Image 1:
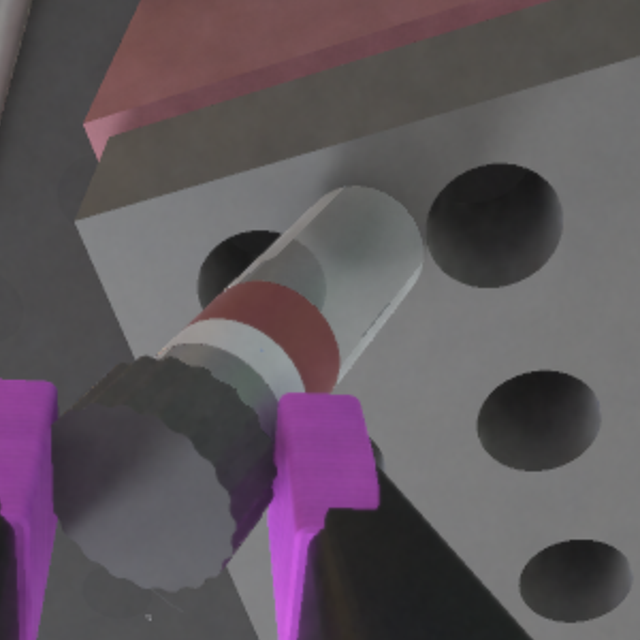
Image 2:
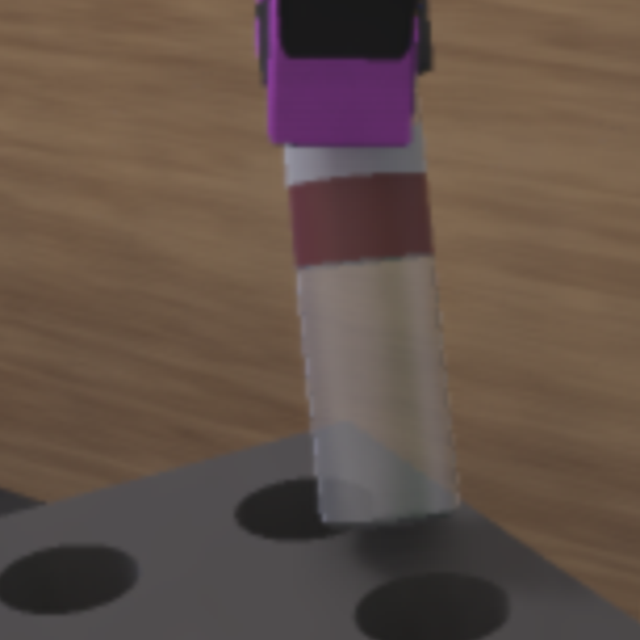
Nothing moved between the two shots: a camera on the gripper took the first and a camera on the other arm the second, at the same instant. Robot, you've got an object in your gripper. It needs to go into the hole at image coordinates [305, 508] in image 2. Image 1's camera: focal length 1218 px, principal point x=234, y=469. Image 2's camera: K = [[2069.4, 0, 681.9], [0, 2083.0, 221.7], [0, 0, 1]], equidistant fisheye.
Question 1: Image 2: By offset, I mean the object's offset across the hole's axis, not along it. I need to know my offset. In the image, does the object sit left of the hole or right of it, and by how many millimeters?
Right of it, 12.8 mm
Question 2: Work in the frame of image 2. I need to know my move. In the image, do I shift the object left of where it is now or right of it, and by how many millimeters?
Left of it, 12.8 mm
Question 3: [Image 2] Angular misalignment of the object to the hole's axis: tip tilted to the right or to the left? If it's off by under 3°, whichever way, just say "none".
none
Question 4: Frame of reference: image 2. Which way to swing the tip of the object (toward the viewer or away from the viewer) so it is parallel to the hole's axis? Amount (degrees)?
21° away
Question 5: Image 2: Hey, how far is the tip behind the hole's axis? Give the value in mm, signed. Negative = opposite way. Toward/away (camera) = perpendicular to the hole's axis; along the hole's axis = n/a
-15.2
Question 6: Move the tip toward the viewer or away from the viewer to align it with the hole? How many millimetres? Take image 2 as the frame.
15.2 mm away
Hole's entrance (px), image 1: x=261, y=289
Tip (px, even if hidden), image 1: x=364, y=245
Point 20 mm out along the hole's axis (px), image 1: x=254, y=350
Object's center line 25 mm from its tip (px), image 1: x=304, y=311
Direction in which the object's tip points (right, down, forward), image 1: [0.42, -0.52, 0.74]
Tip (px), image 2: x=391, y=519
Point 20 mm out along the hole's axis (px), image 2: x=293, y=387
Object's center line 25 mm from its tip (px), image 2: x=373, y=348
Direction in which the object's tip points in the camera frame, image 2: [0.10, 0.99, -0.03]
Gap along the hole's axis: 4.3 mm
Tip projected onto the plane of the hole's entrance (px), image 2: x=394, y=545
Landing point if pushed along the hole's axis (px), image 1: x=363, y=233
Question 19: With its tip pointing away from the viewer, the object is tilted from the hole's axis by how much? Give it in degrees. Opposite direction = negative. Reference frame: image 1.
1
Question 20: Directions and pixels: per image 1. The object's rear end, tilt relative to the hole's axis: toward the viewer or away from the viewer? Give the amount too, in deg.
1° toward
